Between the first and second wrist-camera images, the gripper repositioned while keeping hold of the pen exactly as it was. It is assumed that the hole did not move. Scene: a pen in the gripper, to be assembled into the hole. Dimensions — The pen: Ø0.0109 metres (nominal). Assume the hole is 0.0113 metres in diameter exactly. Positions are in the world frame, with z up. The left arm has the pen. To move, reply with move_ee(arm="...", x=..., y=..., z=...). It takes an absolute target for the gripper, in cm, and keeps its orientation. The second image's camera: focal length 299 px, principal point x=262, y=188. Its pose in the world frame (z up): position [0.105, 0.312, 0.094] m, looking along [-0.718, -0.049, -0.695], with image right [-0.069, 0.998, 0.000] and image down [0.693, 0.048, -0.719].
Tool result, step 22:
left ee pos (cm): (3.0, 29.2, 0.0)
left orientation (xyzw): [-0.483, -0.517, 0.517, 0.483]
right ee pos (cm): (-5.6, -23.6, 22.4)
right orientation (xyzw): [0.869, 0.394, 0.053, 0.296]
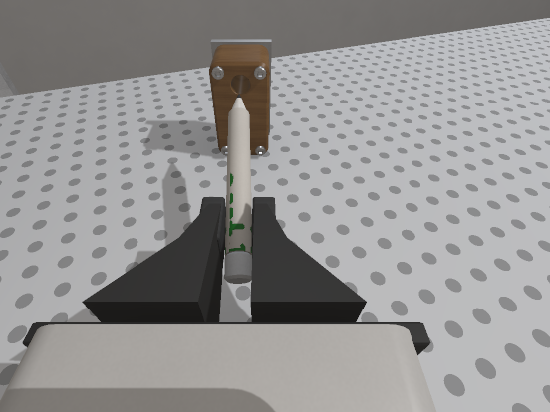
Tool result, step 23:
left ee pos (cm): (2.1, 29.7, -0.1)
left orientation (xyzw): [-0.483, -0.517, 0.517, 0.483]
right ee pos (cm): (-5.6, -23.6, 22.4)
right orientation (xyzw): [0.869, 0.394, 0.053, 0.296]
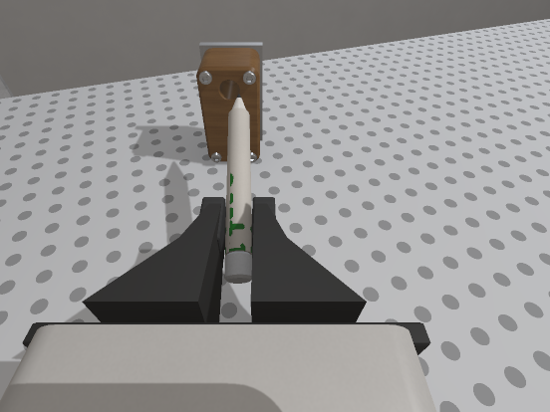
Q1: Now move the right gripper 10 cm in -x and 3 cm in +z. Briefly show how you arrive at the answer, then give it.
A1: Now at (-5.6, -23.6, 22.4)
Move by (-10.0, 0.0, 3.0)
x: -5.6 - 10.0 = -15.6
y: -23.6 + 0.0 = -23.6
z: 22.4 + 3.0 = 25.4
Answer: move_ee(arm="right", x=-15.6, y=-23.6, z=25.4)
